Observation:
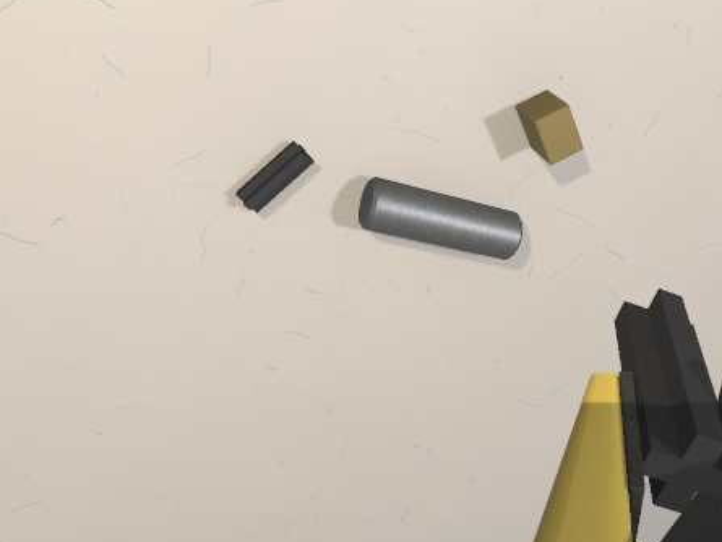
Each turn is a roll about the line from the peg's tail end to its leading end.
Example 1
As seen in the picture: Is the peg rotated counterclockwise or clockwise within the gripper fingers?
clockwise
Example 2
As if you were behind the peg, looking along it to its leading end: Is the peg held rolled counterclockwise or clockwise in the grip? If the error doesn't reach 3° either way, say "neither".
clockwise
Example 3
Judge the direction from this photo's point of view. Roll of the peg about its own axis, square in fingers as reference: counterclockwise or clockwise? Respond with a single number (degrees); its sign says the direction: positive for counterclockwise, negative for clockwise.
-21
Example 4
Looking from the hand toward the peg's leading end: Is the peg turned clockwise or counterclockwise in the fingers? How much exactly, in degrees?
21° clockwise
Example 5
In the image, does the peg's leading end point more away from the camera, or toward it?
away
